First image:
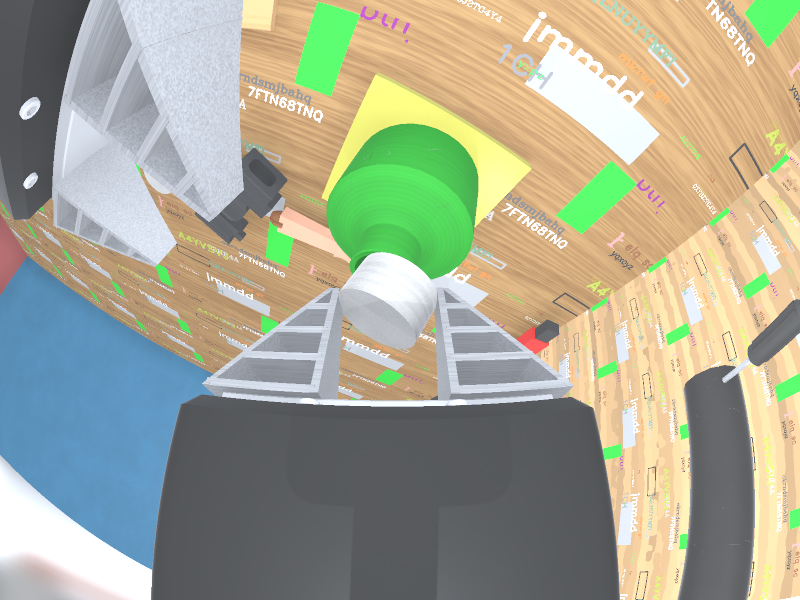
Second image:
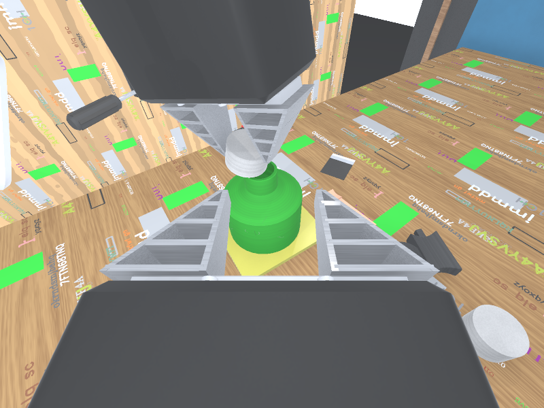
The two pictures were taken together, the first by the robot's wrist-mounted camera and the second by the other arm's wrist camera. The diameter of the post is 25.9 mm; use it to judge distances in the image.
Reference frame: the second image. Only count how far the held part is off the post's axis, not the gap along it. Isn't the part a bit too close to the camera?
No

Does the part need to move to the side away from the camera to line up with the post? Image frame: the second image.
No

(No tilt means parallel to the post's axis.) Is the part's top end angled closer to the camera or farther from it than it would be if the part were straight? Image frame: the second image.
It's angled closer to the camera.

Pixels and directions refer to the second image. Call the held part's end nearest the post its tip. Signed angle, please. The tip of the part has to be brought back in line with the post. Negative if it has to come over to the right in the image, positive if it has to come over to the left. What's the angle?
-13°

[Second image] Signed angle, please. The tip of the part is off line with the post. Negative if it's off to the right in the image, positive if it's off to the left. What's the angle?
13°

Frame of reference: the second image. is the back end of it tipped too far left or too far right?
right

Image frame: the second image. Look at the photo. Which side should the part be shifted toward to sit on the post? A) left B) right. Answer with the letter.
B

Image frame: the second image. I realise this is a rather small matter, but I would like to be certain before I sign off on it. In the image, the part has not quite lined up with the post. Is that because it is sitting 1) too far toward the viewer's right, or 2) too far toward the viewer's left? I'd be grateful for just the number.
2

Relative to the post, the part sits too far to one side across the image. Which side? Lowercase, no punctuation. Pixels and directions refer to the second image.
left
